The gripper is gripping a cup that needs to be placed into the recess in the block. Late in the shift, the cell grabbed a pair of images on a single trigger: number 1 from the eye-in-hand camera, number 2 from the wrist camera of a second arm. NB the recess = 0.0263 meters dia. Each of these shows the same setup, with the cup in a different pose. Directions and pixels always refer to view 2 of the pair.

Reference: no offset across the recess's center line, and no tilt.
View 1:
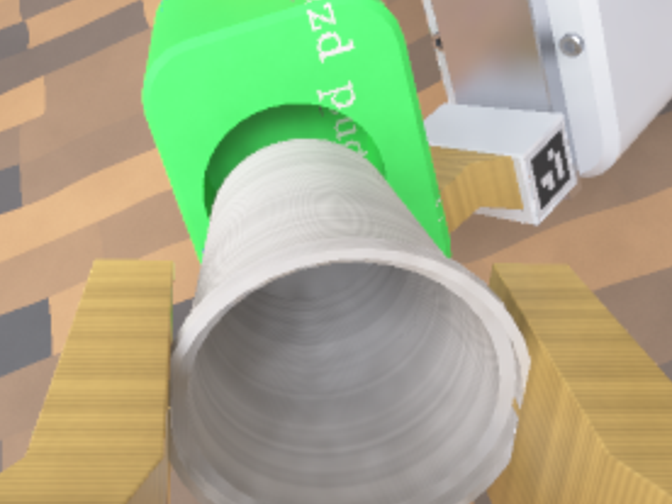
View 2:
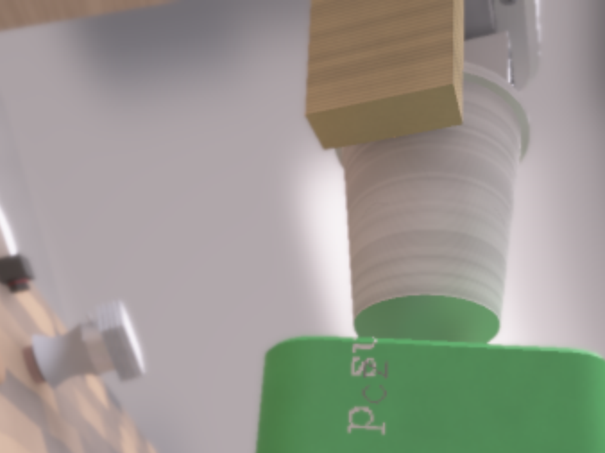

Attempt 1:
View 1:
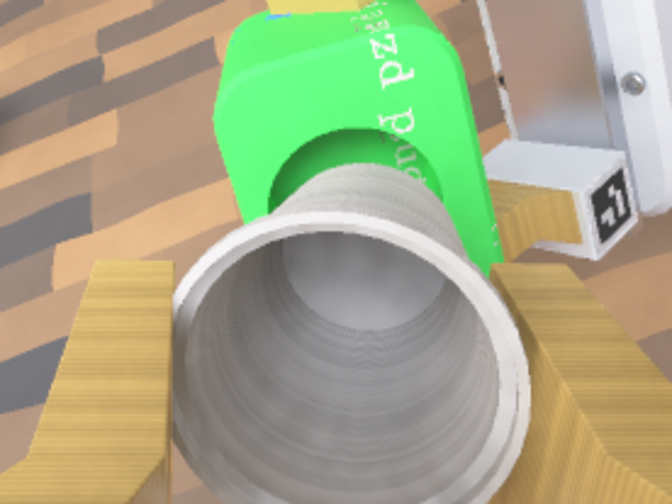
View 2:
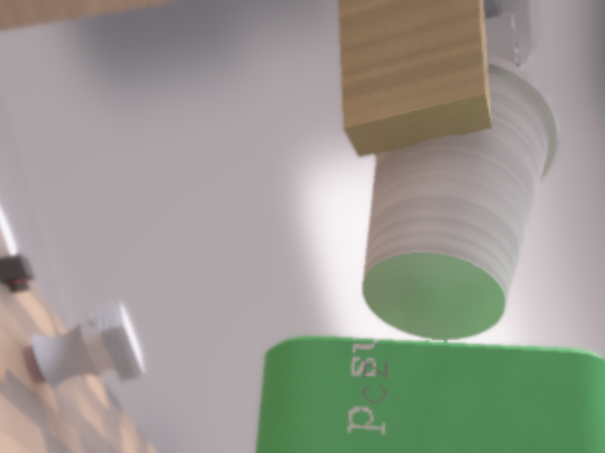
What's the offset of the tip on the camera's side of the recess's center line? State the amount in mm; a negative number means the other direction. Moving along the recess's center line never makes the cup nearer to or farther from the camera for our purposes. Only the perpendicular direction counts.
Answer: 0
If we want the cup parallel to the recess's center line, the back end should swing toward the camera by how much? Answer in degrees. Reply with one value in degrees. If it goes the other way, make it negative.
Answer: 9
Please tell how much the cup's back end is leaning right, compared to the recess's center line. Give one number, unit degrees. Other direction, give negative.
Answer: 8
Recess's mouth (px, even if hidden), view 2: x=424, y=387
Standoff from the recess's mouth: 15 mm

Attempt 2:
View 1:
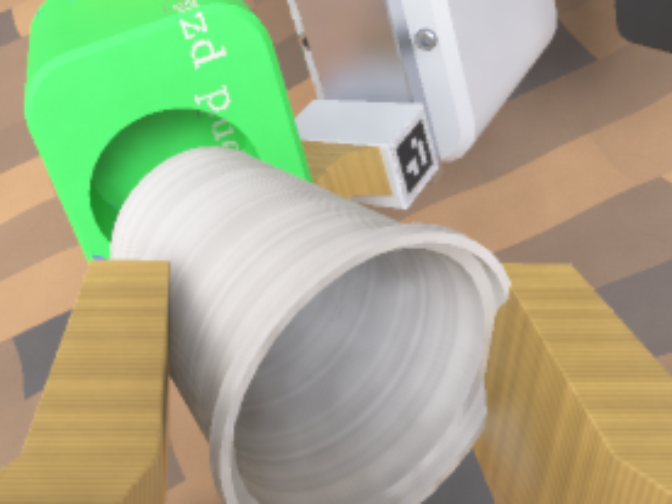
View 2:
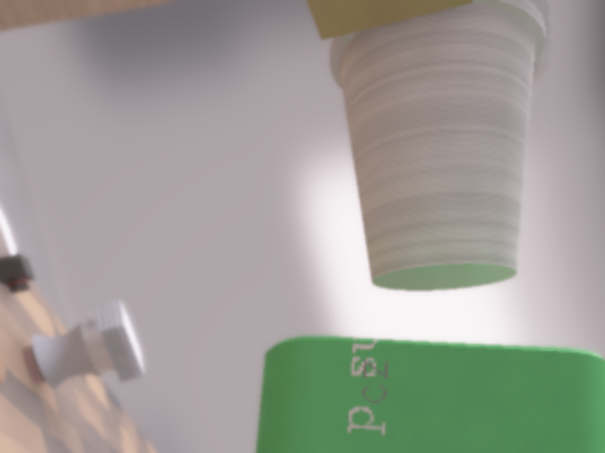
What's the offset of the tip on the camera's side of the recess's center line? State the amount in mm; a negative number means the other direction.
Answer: 1
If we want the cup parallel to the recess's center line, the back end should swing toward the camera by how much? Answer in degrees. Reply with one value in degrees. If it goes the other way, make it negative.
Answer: -18
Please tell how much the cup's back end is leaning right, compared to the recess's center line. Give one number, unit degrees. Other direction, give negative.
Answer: -3
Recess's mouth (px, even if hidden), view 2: x=424, y=387
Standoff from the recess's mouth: 19 mm

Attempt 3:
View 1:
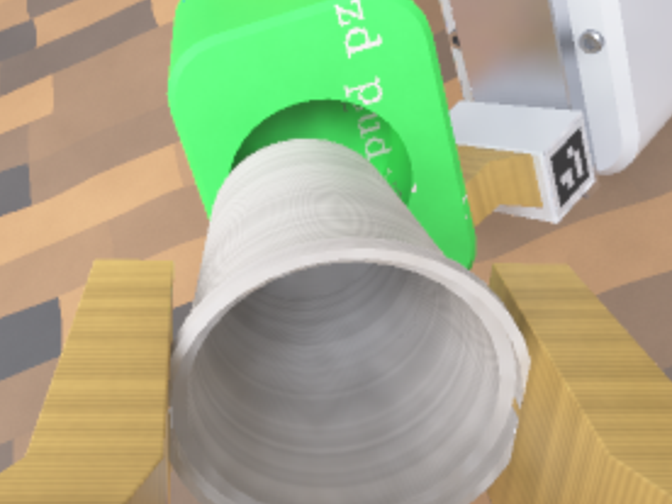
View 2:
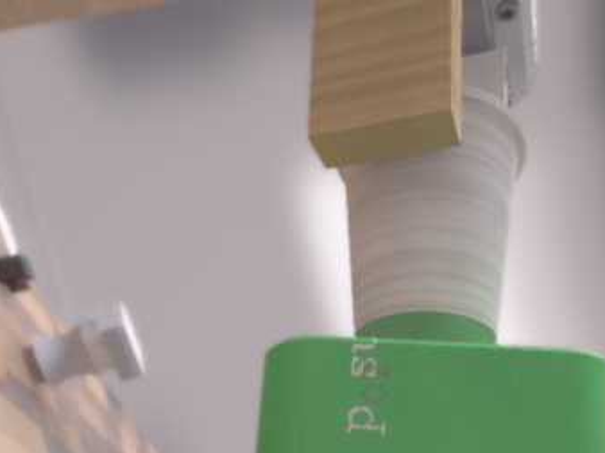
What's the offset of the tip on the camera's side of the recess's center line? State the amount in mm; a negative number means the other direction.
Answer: -4
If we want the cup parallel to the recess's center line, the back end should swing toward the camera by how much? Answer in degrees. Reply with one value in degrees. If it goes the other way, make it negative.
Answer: 0
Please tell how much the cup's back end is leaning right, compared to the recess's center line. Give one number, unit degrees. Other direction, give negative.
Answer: 0
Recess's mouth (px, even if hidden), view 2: x=424, y=387
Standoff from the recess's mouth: 9 mm

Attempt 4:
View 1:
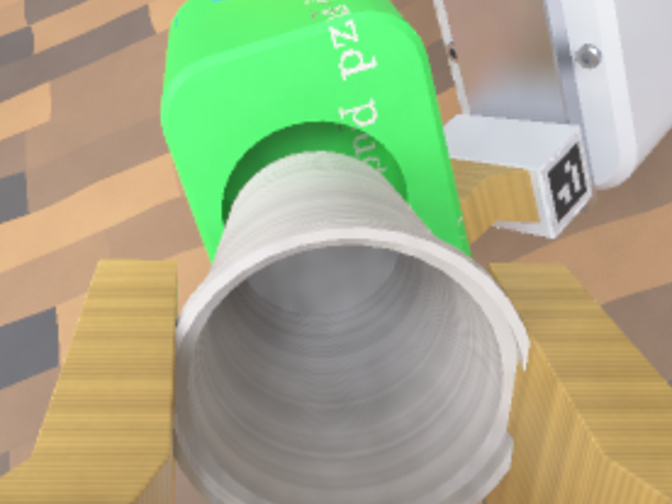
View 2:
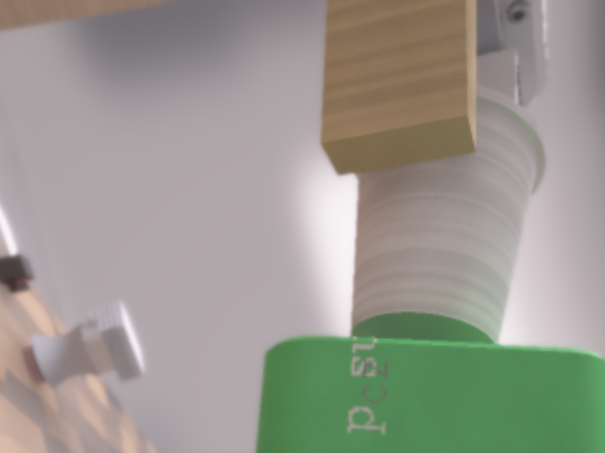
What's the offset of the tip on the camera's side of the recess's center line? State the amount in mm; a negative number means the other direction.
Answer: -1
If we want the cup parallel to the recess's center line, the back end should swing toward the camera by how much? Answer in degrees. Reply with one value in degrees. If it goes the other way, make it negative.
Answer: 2
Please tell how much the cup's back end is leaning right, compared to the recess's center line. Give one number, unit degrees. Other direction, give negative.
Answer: 6
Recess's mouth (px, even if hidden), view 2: x=424, y=387
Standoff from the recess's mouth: 7 mm

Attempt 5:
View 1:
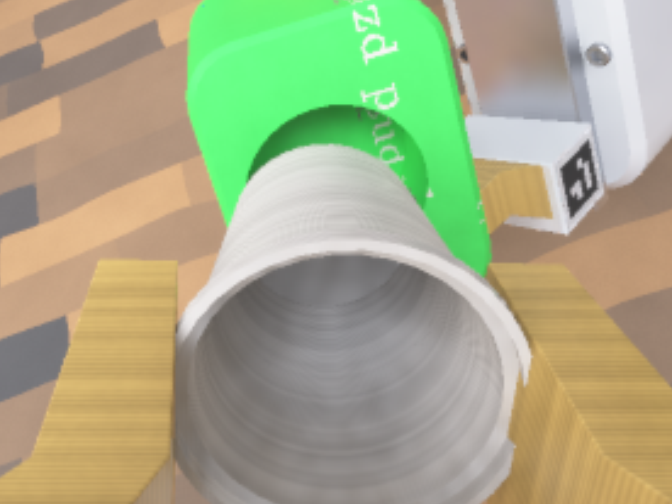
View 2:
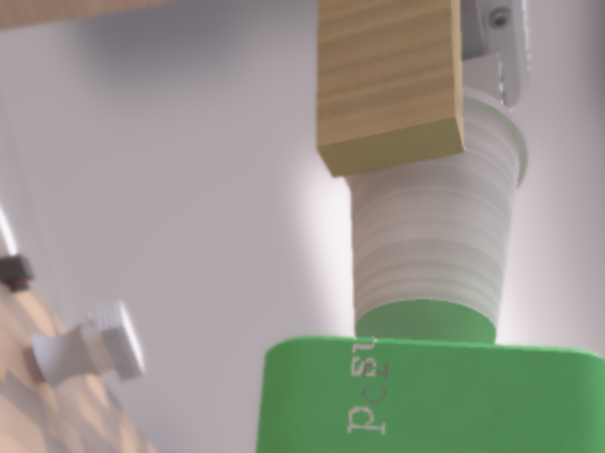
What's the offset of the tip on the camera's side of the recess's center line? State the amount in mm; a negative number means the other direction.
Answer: -3
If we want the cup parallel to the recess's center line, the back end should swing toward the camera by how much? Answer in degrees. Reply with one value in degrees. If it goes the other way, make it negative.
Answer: 4
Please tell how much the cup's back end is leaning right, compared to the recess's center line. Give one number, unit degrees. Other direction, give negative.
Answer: 1
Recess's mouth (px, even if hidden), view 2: x=424, y=387
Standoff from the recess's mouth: 10 mm
